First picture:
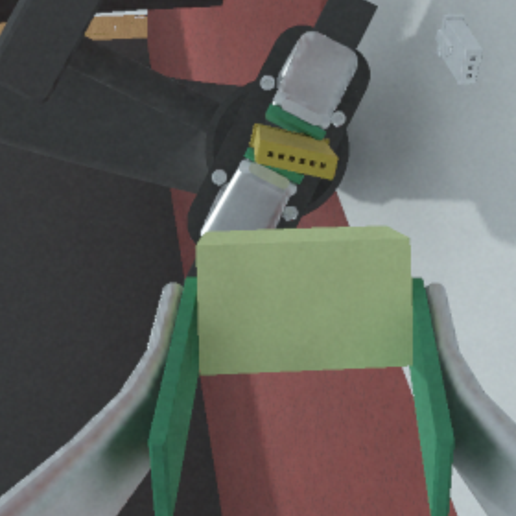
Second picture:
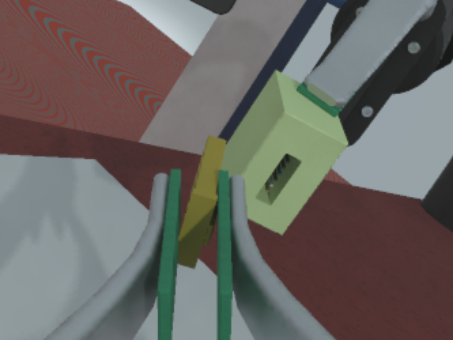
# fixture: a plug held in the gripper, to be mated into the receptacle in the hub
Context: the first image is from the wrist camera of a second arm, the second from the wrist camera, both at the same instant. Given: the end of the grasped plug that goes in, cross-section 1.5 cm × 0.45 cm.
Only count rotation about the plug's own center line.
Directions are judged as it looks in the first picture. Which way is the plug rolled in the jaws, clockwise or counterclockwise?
counterclockwise

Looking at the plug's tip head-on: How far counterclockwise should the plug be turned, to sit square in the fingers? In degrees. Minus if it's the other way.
-14.6

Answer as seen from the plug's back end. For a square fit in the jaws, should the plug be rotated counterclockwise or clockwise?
counterclockwise

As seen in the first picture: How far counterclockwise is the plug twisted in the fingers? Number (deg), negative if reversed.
14.6
